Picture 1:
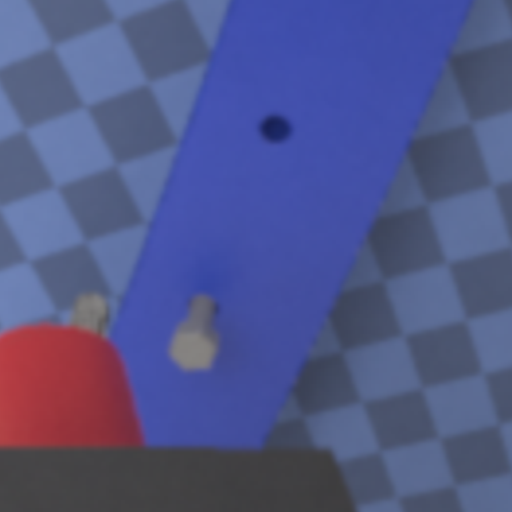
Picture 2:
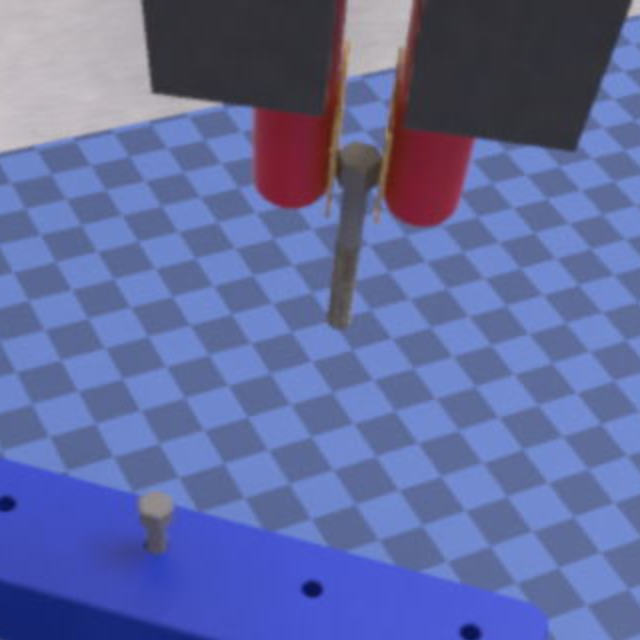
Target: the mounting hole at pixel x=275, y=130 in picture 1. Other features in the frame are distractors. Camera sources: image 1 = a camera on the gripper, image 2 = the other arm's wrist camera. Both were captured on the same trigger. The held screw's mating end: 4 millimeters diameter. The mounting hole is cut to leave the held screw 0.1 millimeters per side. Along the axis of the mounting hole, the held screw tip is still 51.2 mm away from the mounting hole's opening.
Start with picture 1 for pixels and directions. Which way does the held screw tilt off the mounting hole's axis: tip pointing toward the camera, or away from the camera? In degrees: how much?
Hard to tell from this view: probably between 14° toward and 21° away. A closer look or another angle would help.
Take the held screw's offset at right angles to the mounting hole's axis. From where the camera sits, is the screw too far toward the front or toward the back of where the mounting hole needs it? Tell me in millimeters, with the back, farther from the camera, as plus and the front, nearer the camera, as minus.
+3 mm
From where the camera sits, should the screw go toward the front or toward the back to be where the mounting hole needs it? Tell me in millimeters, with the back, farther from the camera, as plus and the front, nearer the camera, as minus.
-3 mm
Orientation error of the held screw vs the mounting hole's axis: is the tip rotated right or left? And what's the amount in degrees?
Can't tell exactly from this view: somewhere between 28° left and 9° right. I'd look again from closer, or from another side.
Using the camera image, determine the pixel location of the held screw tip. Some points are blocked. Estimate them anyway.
(92, 308)
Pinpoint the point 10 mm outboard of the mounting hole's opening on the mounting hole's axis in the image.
(271, 160)
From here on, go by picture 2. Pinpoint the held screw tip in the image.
(338, 321)
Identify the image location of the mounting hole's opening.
(311, 588)
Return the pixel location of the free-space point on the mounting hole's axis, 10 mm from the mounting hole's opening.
(316, 555)
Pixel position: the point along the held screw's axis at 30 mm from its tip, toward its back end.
(358, 166)
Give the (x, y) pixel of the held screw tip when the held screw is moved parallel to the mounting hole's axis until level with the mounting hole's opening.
(312, 524)
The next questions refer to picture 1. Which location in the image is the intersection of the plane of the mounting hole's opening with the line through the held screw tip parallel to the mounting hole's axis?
(160, 118)
